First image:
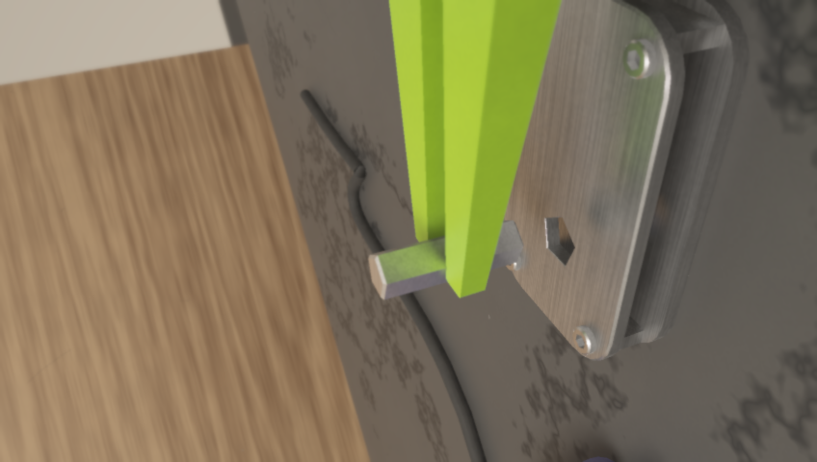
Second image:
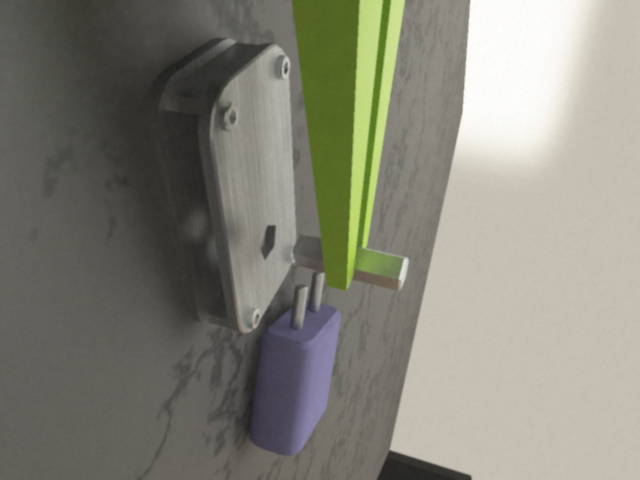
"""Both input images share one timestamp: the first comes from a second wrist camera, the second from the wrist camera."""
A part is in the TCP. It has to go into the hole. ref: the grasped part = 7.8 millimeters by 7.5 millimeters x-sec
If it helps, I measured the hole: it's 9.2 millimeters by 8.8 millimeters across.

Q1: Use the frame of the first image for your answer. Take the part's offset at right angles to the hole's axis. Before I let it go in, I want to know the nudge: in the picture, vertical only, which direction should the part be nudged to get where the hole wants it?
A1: Down
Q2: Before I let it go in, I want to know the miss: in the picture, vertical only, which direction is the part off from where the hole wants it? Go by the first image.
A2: Up
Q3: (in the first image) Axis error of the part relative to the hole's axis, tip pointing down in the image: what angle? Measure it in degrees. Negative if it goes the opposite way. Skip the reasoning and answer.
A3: 1
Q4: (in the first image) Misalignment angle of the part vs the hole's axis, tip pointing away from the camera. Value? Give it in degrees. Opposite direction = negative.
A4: -1
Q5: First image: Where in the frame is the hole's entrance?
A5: (558, 239)
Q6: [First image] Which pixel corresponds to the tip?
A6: (513, 238)
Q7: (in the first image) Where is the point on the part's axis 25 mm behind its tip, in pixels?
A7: (377, 275)
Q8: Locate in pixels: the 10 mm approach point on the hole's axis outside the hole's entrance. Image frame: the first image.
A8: (508, 254)
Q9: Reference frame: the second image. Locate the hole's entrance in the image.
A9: (268, 241)
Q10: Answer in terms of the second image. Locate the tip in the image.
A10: (297, 247)
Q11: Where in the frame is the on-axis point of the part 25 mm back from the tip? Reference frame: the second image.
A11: (403, 273)
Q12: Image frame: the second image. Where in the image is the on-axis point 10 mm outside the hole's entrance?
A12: (307, 250)
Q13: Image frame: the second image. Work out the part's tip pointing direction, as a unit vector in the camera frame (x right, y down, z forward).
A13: [-0.94, -0.22, 0.28]
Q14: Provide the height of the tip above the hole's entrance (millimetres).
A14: 8.2 mm
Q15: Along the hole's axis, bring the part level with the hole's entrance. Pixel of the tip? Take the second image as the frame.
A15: (265, 240)
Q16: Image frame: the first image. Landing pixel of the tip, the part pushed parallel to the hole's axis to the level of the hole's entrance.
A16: (554, 227)
